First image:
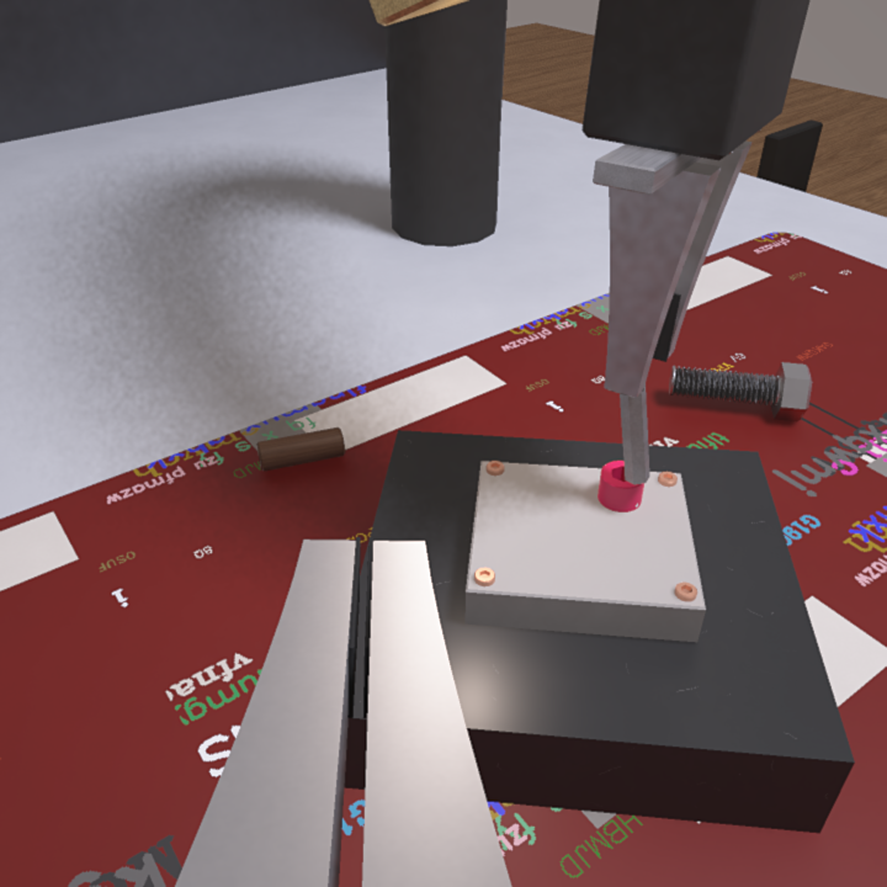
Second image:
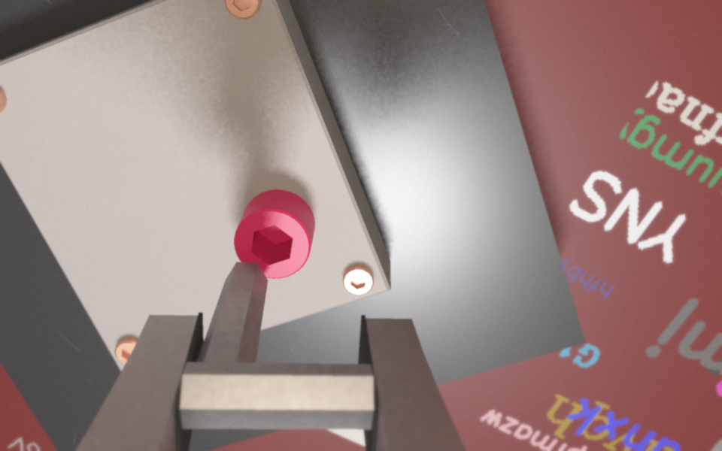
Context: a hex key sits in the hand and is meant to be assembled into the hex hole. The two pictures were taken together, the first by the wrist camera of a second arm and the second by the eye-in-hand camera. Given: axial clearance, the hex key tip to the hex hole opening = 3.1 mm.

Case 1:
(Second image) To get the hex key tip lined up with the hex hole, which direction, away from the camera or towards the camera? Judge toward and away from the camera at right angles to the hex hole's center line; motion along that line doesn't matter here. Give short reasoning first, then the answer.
The second image: leading end at (247, 279), hex hole at (272, 245)
The first image: leading end at (637, 479), hex hole at (623, 473)
Let g be the gap along the axis, d the offset away from the second image's camera, and s the offset to the right in the second image
s ≈ -2.6 mm
In the second image it looks 7.8 mm out along the axis: 0.44 g + 0.9 d + 0.02 s = 7.8
In the first image it looks -1.2 mm out along the axis: 0.79 g - 0.31 d + 0.53 s = -1.2
Solving: g = 3.1 mm, d = 7.2 mm
Final answer: Towards

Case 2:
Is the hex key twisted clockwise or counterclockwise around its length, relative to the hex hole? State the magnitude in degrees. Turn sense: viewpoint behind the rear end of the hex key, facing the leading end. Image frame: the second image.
23 deg clockwise

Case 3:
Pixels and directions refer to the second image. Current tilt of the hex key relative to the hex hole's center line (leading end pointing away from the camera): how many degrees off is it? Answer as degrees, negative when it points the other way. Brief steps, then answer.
If it were straight, the hex key would be seen about 29° from end-on
It's seen about 16° from end-on
Its rear end leans 29 - 16 = 13° towards the camera, so its leading end points away from the camera
Final answer: +13

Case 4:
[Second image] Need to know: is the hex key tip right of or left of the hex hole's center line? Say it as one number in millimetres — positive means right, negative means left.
-2.6

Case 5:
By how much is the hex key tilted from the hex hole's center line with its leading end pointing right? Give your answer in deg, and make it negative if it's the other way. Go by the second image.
-2

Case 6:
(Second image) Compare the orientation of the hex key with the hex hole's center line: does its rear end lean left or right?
Right
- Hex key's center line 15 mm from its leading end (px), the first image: (635, 439)
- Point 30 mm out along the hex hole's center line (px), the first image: (634, 401)
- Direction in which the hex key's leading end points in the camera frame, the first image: [0.14, 0.89, 0.43]
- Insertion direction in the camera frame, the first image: [0.00, 0.80, 0.60]
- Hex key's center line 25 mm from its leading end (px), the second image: (237, 319)
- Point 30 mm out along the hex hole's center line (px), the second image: (247, 323)
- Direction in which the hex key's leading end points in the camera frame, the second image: [-0.08, -0.20, 0.98]
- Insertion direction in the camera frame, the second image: [0.03, -0.40, 0.92]
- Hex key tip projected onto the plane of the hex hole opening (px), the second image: (249, 272)
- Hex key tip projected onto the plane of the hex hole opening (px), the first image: (636, 486)

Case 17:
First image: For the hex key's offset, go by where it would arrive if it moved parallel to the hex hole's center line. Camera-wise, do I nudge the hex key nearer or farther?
farther
